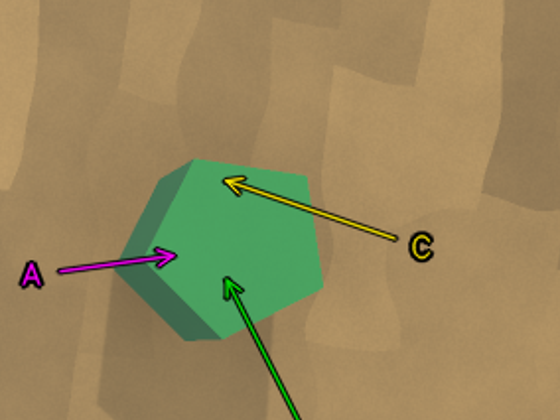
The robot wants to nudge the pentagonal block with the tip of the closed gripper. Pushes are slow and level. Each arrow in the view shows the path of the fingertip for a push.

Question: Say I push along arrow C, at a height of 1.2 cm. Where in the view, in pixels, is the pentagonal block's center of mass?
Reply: (217, 250)

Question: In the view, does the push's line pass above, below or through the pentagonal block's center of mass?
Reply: Above it

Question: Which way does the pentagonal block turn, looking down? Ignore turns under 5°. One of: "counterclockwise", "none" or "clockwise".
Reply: counterclockwise
